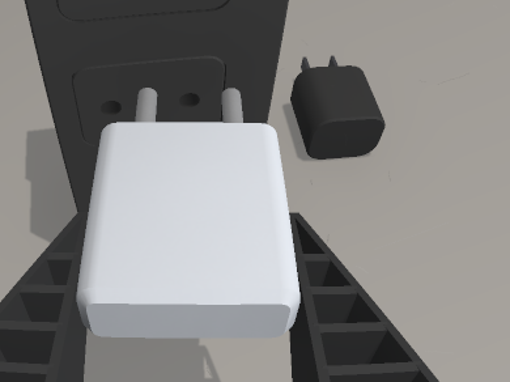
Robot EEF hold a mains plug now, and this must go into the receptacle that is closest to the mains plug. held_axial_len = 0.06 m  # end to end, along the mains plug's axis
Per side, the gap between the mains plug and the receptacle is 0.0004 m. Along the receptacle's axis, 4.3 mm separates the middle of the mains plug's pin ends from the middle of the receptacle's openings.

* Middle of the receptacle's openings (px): (150, 104)
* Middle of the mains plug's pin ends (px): (189, 94)
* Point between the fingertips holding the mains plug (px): (188, 220)
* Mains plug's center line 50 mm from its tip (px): (188, 273)
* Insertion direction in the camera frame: [-0.13, -0.85, 0.52]
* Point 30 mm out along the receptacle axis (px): (163, 208)
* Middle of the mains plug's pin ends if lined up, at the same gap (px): (151, 117)
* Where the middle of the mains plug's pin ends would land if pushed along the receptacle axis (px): (186, 80)
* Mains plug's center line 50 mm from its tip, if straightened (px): (226, 295)
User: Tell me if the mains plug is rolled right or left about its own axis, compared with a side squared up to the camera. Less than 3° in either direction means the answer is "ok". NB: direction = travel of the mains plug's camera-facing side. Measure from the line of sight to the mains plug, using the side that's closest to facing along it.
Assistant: ok
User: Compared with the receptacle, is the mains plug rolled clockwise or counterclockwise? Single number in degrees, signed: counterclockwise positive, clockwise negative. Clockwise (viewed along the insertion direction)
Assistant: 0.0
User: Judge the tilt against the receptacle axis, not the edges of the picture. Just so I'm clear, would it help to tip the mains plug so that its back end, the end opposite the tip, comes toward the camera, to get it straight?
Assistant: No
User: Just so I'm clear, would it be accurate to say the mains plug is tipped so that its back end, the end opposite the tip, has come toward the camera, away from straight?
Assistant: Yes
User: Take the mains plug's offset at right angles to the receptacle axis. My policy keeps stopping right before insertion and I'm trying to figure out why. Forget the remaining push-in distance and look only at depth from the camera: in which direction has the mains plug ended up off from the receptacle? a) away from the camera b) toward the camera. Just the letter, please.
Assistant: b
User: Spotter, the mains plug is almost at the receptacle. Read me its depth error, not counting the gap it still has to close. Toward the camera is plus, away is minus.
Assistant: +6 mm
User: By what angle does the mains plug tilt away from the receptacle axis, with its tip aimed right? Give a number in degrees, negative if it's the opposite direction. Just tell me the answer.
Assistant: +7.0
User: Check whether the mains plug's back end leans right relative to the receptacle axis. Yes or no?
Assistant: No
